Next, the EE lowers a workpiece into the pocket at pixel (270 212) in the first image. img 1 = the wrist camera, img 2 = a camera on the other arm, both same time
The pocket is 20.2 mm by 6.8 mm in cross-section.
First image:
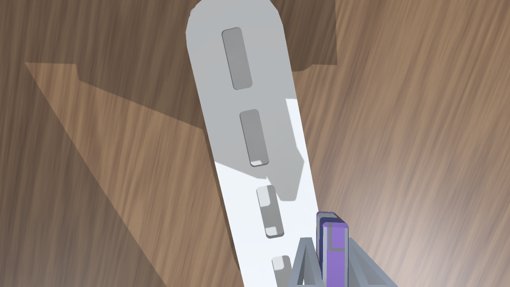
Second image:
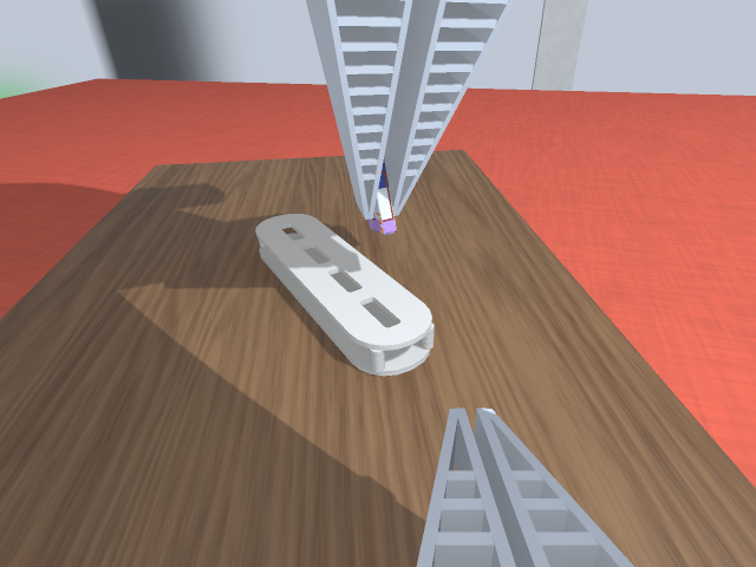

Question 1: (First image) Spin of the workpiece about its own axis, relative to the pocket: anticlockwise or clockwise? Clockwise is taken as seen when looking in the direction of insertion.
Clockwise
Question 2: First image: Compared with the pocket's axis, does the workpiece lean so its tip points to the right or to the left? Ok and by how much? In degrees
1.5 deg right
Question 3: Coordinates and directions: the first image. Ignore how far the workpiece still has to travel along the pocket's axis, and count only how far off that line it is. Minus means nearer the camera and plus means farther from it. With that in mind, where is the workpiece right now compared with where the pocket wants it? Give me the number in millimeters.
+3.9 mm
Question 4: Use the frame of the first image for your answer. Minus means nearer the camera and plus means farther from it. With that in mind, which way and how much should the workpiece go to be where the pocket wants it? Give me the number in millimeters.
-3.9 mm
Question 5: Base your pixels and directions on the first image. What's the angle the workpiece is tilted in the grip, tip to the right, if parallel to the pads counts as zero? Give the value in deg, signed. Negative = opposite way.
+6.6
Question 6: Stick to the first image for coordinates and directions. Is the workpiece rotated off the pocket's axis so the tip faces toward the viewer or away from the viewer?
Away
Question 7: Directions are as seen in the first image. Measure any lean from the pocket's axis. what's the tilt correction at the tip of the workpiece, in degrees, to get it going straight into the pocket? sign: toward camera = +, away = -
+17.2°
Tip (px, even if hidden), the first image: (325, 243)
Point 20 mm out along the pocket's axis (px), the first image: (269, 237)
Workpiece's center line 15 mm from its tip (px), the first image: (329, 253)
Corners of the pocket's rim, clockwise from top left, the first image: (255, 187), (274, 184), (285, 236), (266, 239)
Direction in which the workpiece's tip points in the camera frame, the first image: [0.11, 0.11, 0.99]
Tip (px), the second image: (383, 231)
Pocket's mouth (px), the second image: (344, 279)
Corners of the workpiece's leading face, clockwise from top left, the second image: (372, 229), (380, 227), (394, 232), (385, 235)
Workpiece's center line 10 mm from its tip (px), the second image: (378, 206)
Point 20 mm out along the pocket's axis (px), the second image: (341, 236)
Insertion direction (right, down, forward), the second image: [0.02, 0.84, 0.54]
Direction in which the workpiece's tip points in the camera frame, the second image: [0.18, 0.94, 0.30]
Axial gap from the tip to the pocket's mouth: 19.9 mm
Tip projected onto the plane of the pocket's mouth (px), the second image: (384, 273)
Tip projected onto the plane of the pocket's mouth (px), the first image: (317, 217)
